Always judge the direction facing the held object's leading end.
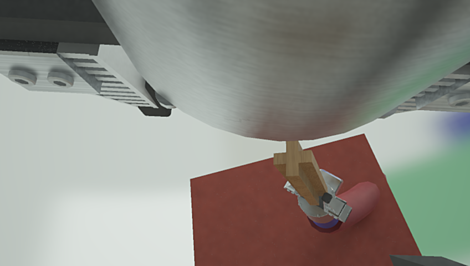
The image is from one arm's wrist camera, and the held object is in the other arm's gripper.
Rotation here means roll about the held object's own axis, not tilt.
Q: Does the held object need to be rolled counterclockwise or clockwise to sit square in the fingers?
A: clockwise
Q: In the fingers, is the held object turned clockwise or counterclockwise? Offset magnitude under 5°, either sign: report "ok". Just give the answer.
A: counterclockwise
